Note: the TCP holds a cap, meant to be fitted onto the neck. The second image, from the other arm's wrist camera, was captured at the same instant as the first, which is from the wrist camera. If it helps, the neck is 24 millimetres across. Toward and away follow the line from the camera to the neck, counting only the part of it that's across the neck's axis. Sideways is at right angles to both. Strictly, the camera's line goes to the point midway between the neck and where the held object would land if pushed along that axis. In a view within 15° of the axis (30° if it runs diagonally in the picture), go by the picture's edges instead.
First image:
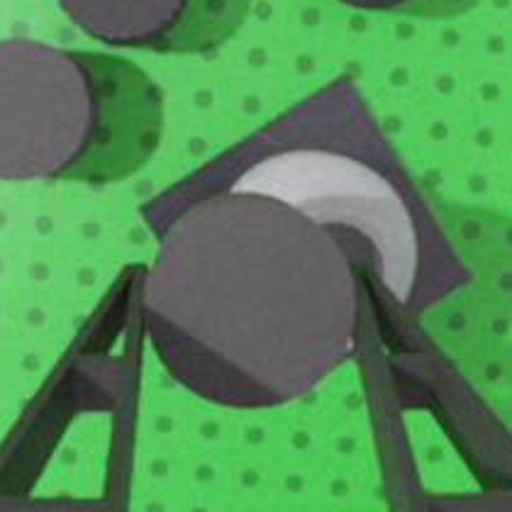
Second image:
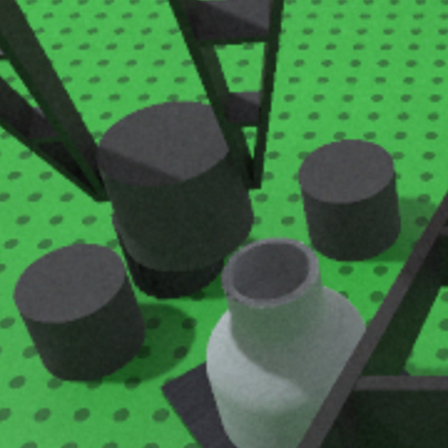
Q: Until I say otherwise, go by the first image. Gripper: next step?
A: Move the cap 16.6 mm right and 1.2 mm toward the bottom of the picture. Then push it straight on.
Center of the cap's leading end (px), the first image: x=244, y=282
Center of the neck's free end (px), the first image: x=332, y=275
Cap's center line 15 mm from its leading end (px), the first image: x=247, y=294
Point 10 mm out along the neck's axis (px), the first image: x=338, y=283
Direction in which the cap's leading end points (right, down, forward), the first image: [-0.01, -0.13, 0.99]
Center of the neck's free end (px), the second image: x=270, y=270
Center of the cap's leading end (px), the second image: x=189, y=226
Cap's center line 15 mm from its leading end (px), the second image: x=176, y=179
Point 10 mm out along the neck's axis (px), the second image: x=263, y=241
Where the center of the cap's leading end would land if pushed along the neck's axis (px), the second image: x=202, y=272
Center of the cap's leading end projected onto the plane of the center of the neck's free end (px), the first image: x=241, y=269
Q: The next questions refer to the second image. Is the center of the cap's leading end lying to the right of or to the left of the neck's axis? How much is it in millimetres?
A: 15.8 mm left
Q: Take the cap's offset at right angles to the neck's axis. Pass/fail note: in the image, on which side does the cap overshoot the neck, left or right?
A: Left
